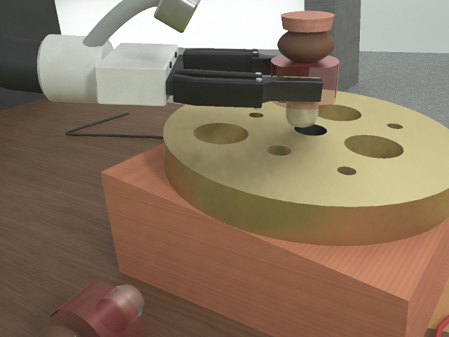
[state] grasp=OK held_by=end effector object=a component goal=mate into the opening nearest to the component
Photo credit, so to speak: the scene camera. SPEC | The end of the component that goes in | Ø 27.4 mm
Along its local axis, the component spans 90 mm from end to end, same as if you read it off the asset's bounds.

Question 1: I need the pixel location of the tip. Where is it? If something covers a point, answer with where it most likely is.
x=301, y=122

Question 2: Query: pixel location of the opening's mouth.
x=310, y=129

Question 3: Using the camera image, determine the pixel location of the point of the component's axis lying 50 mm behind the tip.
x=304, y=65

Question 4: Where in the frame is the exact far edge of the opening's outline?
x=311, y=123

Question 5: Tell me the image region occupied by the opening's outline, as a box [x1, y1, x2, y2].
[294, 123, 326, 135]

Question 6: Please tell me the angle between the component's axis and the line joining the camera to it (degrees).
69°

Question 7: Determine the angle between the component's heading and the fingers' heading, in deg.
87°

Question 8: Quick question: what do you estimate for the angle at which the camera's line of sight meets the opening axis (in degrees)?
69°

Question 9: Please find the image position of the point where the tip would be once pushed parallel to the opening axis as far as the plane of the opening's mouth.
x=300, y=129

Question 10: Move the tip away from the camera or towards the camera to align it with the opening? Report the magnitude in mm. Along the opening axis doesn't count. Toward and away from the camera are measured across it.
Unclear from this view: somewhere between 2.0 mm towards and 8.0 mm away. A closer look or another angle would help.

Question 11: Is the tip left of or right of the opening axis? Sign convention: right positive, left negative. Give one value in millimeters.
-8.6

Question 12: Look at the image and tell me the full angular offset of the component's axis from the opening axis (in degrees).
3°
